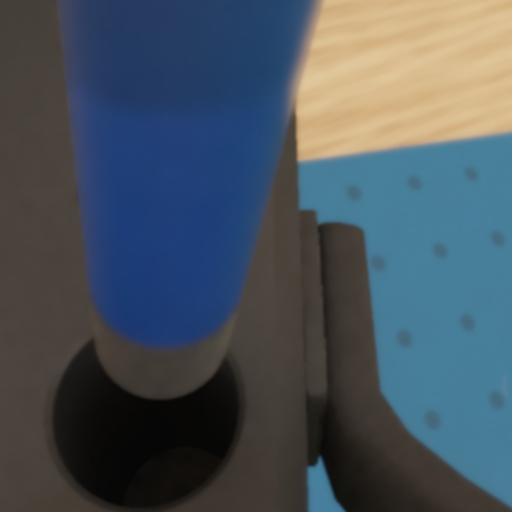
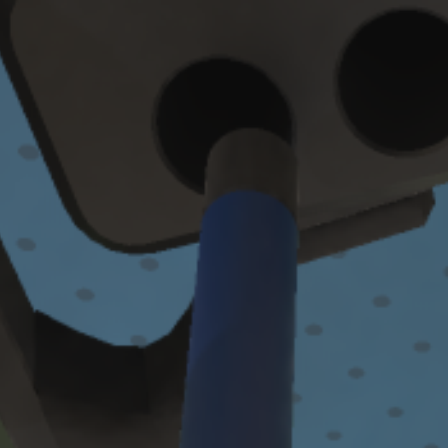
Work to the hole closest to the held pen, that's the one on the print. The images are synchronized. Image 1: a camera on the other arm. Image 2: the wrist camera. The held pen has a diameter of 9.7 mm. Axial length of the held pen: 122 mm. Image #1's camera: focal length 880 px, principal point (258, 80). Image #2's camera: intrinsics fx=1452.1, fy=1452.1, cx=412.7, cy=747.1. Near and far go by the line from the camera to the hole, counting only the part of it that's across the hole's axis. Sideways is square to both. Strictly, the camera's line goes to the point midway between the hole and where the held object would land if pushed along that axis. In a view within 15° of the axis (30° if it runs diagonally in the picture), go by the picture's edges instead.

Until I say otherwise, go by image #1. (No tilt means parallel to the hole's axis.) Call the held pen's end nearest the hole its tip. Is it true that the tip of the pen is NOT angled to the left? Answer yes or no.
no

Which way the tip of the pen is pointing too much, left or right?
It points too much to the left.

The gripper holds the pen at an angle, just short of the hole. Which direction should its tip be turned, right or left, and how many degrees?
Right, 6 degrees

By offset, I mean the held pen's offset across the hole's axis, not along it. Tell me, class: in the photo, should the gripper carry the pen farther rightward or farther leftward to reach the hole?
It should carry it farther leftward.

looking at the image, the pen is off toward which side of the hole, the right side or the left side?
the right side

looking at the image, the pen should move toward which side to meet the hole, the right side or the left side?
the left side

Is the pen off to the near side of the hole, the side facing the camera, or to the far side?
far

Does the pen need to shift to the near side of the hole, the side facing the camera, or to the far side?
near

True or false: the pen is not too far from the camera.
False

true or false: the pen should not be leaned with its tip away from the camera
true

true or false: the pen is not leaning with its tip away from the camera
false
